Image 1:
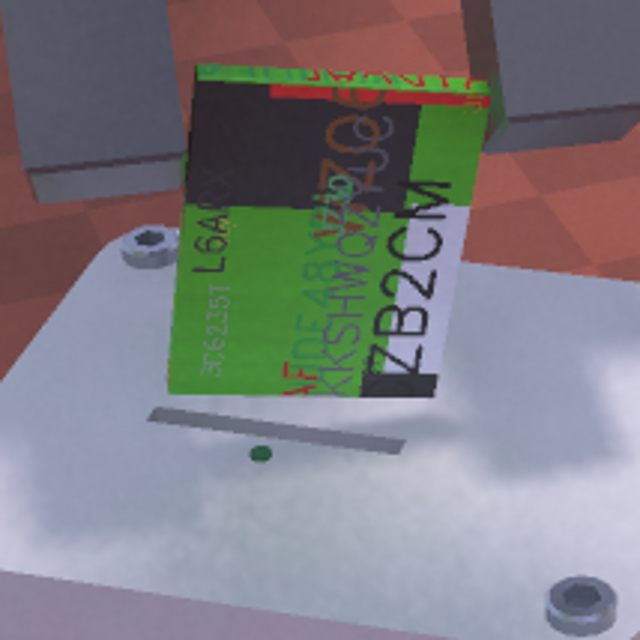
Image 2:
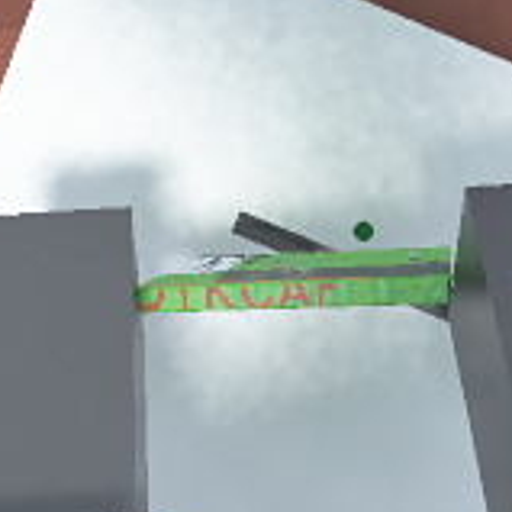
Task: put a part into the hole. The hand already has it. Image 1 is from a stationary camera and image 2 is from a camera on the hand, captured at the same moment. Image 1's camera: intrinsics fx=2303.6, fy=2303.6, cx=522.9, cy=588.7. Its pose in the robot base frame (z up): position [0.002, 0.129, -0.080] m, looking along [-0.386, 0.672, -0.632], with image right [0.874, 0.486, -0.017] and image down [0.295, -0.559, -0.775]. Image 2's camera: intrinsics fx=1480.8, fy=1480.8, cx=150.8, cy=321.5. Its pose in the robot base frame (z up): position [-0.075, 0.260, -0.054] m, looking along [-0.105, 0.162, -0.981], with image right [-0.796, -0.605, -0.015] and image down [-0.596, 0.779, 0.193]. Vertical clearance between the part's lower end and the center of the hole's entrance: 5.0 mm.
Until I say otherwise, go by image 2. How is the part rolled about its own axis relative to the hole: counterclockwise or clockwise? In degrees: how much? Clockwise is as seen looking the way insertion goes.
Counterclockwise, 26 degrees

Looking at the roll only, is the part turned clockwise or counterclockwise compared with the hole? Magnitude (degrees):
Counterclockwise, 26 degrees

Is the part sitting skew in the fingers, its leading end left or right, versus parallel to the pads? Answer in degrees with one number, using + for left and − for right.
-10

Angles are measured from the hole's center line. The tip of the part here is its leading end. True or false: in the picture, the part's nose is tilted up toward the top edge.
False

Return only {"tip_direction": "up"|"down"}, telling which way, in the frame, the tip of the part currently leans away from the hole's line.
{"tip_direction": "down"}

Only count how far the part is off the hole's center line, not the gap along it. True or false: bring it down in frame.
True

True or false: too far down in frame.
False

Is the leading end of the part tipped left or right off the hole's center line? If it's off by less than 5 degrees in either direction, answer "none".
Right
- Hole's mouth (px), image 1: [275, 430]
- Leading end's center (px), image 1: [301, 390]
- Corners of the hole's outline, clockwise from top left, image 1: [155, 406], [406, 440], [399, 455], [146, 421]
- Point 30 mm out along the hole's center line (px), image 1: [244, 135]
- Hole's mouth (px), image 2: [346, 267]
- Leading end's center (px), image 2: [325, 262]
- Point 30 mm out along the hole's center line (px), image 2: [389, 325]
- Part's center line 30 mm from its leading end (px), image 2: [292, 292]
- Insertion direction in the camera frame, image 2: [0.01, -0.19, 0.98]
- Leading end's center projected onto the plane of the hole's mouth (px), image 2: [320, 254]
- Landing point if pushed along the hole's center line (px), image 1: [305, 435]

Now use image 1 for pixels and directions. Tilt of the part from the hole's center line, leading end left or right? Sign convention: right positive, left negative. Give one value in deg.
-11

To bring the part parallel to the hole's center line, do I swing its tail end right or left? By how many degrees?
Left, 11 degrees
